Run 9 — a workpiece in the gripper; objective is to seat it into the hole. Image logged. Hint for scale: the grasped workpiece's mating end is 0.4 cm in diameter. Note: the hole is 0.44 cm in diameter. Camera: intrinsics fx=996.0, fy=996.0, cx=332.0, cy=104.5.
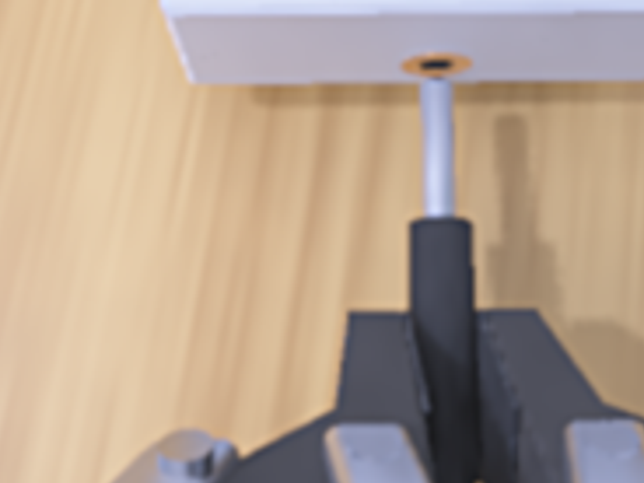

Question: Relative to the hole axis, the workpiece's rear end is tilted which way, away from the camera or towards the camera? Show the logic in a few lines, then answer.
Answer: If it were straight, the workpiece would be seen about 72° from end-on
It's seen about 67° from end-on
Its rear end leans 72 - 67 = 5° towards the camera, so its tip points away from the camera
Answer: Towards

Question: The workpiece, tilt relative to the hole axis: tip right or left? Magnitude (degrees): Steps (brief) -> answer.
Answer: Tip at (436, 81)
30 mm back along its center line: (443, 328)
If it were straight, that would be at (448, 331)
The difference has a component of 5.5 px left
At about 8.91 px/mm, that's 5.5 / 8.91 = 0.6 mm
Its rear end leans asin(0.6 / 30) = 1° that way, so its tip points right
Answer: Right, 1 degree

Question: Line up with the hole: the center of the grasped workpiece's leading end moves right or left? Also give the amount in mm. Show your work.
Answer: Tip at (436, 81), hole at (436, 64)
Gap along the axis ≈ 2.0 mm
Pushed straight in, it lands at (435, 66)
Its miss has a component of 0.8 px left
Scale that way ≈ 8.16 px/mm
Offset = 0.8 / 8.16 = 0.1 mm
Answer: Right, 0.1 mm

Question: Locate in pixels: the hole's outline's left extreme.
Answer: (418, 65)

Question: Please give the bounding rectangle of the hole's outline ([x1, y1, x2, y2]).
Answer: [418, 58, 454, 70]

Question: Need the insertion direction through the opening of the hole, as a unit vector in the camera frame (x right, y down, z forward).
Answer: [-0.02, -0.96, 0.29]
